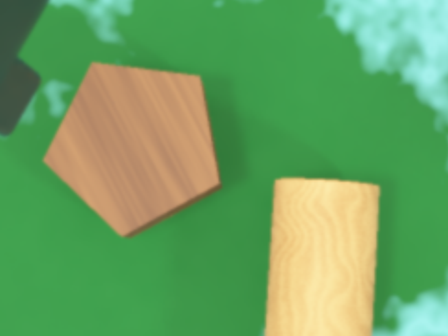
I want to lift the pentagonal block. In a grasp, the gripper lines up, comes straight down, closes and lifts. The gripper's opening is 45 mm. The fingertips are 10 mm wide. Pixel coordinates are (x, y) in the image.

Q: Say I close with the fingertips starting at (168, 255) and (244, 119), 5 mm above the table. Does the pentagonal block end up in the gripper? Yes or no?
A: No
